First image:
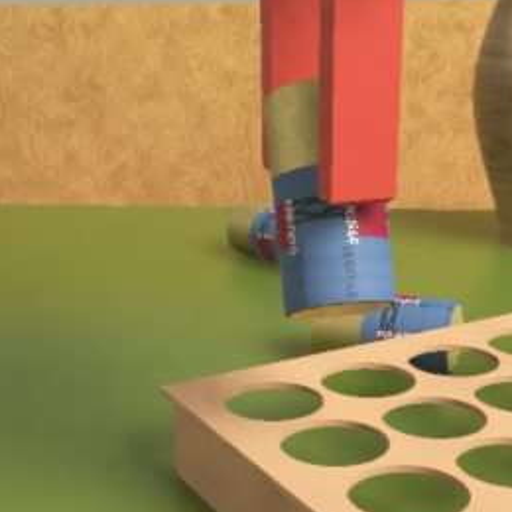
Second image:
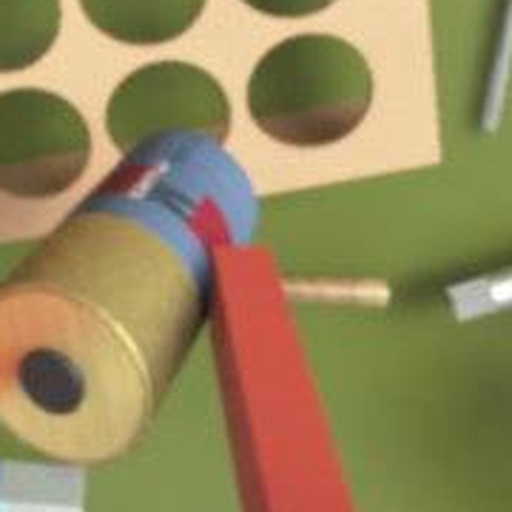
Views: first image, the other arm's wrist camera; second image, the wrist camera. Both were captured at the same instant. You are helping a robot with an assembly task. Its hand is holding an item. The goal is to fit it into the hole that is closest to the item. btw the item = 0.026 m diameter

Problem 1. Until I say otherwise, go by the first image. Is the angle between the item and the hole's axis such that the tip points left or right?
Right

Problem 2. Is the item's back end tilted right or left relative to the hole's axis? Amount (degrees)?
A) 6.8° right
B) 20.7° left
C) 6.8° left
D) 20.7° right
C

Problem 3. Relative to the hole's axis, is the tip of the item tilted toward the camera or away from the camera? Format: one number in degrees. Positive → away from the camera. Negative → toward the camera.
-24.1

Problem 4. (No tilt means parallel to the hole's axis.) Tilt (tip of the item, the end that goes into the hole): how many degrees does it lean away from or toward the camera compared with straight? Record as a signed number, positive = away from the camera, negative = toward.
-24.1°

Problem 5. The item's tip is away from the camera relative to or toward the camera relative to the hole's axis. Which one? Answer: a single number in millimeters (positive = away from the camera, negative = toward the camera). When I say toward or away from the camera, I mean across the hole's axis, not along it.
0

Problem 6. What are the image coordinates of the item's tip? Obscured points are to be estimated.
(340, 311)

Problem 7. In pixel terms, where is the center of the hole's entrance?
(334, 442)

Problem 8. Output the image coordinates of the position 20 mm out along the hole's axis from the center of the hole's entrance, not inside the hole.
(335, 365)

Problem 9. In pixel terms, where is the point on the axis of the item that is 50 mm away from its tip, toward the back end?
(319, 96)

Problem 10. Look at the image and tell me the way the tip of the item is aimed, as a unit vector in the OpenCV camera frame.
[0.10, 0.99, 0.00]

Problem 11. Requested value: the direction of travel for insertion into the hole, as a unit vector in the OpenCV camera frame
[0.01, 0.91, 0.42]

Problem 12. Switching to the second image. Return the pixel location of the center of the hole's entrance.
(168, 119)

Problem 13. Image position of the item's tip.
(186, 198)

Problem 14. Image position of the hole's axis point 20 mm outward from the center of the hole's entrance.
(176, 165)

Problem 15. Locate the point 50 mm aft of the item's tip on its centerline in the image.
(53, 378)

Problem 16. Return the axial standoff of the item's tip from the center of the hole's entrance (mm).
34 mm

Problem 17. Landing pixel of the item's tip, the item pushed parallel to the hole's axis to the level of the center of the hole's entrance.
(170, 115)

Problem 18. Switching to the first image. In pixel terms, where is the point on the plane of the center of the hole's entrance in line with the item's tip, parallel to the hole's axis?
(338, 442)

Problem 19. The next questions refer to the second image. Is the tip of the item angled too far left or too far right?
Too far right

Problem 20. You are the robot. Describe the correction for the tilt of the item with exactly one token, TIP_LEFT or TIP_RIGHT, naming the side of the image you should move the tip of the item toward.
TIP_LEFT
